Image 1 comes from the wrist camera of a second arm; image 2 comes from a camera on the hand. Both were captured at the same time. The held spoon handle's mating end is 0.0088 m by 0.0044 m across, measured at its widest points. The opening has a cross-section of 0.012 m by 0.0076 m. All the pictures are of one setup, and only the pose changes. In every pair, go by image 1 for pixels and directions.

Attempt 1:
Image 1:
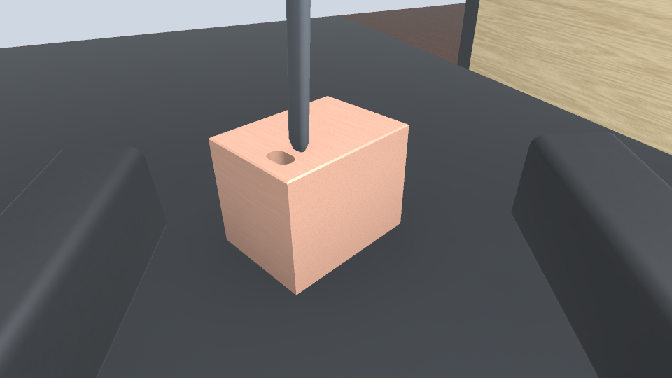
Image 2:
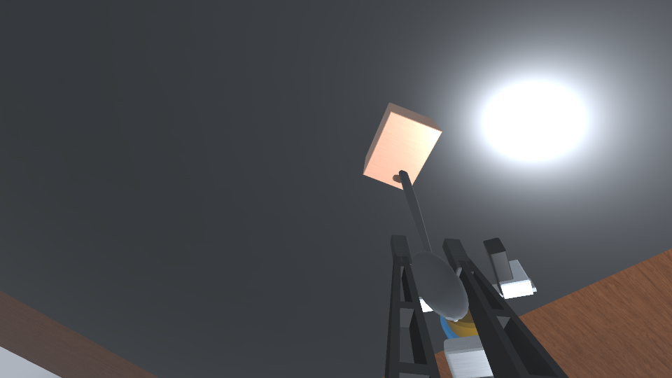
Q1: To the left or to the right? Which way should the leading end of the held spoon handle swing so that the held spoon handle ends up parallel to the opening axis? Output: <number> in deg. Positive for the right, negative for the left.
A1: 3

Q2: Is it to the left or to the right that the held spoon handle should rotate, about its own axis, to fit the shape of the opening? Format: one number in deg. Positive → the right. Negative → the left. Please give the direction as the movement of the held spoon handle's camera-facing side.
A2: -5
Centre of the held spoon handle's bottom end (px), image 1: (298, 149)
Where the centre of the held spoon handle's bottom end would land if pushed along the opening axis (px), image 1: (299, 149)

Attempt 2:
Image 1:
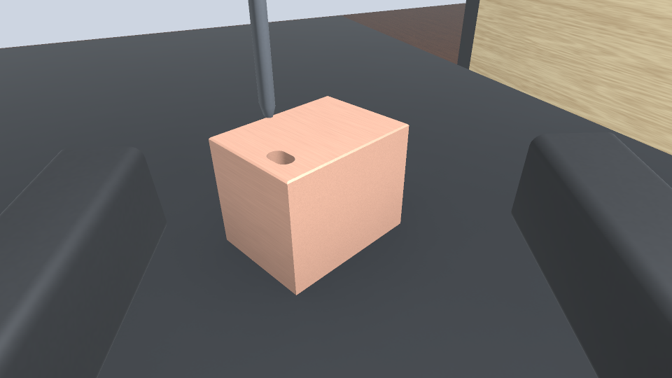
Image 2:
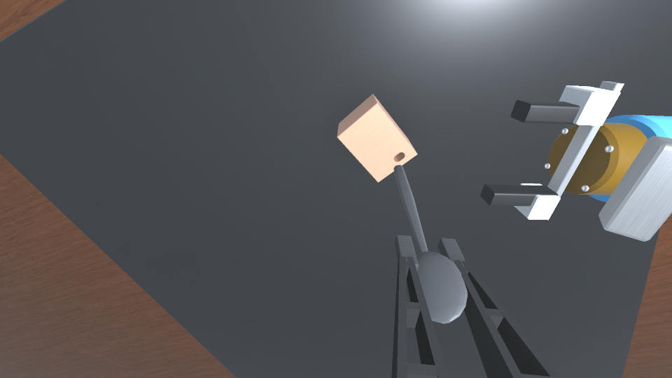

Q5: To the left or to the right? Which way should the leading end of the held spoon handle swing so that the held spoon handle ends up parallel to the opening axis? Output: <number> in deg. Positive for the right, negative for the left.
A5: 0

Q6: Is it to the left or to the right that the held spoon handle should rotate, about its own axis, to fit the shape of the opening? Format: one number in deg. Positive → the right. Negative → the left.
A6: 21
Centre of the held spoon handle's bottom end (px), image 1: (268, 115)
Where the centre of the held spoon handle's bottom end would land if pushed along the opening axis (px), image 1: (271, 153)

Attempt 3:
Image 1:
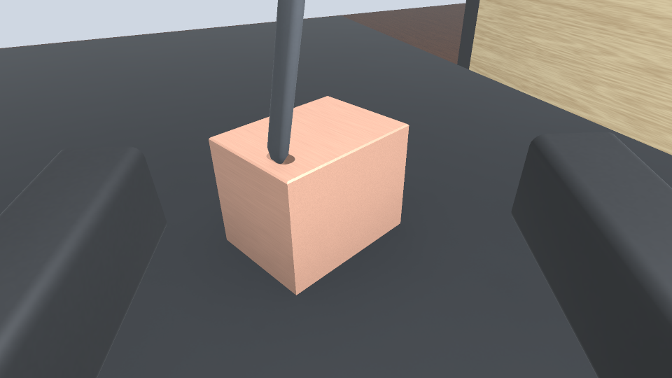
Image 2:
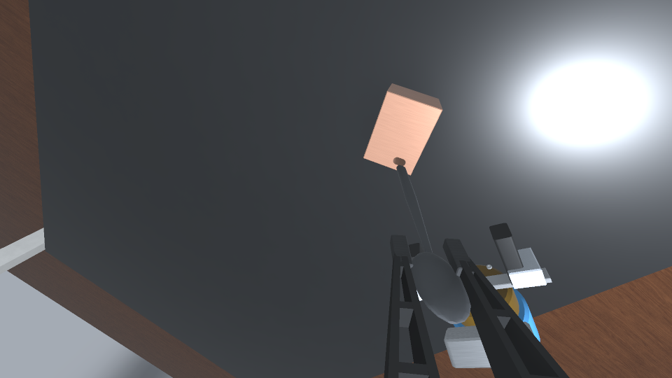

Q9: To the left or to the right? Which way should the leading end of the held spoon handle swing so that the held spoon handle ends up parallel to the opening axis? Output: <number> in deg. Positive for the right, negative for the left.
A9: 9

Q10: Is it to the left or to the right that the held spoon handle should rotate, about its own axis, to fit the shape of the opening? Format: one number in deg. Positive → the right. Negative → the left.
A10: -3
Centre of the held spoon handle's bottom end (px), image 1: (276, 159)
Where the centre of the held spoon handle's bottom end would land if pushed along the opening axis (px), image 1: (277, 163)

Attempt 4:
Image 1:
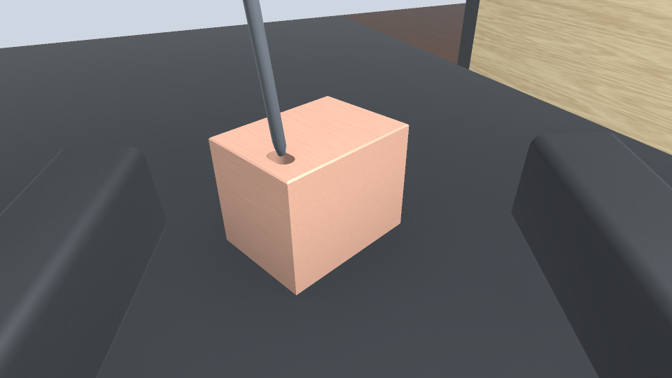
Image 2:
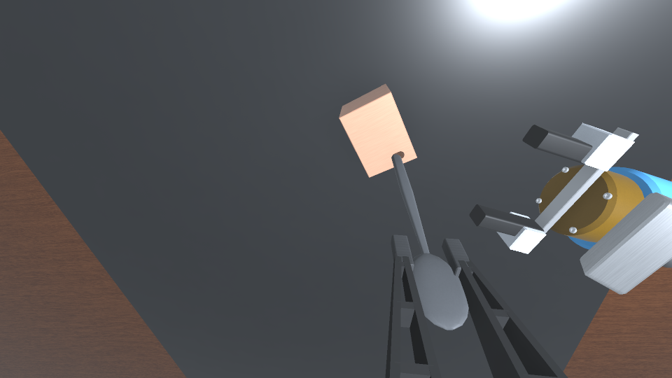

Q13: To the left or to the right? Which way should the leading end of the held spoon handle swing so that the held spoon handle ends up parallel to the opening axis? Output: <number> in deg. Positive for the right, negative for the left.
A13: -5

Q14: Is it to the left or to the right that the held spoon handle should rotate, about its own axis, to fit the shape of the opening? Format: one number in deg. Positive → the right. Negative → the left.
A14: 29
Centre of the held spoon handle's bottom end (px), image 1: (280, 152)
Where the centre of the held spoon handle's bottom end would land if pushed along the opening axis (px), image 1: (281, 154)
